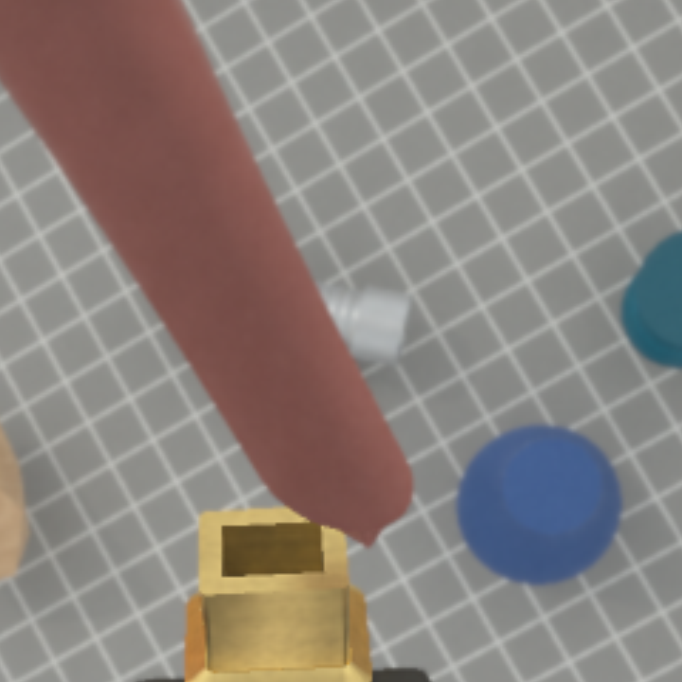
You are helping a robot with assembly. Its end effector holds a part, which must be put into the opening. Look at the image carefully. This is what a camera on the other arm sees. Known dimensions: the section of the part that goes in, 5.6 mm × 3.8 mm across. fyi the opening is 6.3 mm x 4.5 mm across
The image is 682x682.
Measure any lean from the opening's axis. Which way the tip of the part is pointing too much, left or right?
It points too much to the right.
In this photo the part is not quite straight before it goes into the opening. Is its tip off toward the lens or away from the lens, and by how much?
Away from the lens, 25.2°
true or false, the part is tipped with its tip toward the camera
false
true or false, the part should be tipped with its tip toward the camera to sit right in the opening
true
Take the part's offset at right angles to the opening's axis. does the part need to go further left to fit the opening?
yes
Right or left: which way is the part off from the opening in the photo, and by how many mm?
Right, 4.9 mm
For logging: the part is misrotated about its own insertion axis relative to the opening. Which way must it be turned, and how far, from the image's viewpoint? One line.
counterclockwise 42.5 degrees
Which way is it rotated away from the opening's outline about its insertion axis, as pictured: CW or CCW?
CW
